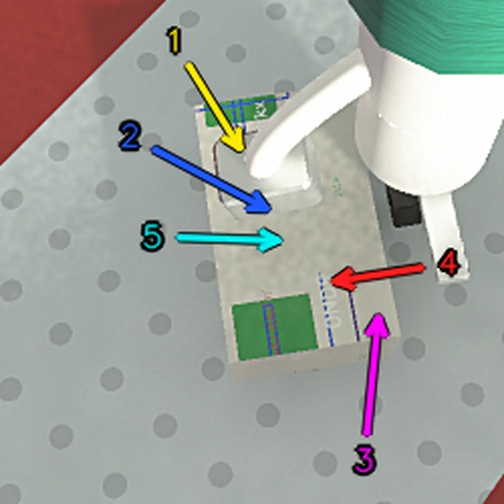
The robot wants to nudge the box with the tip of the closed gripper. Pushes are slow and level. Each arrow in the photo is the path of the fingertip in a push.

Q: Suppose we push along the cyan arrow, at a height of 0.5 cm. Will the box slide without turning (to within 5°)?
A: Yes.
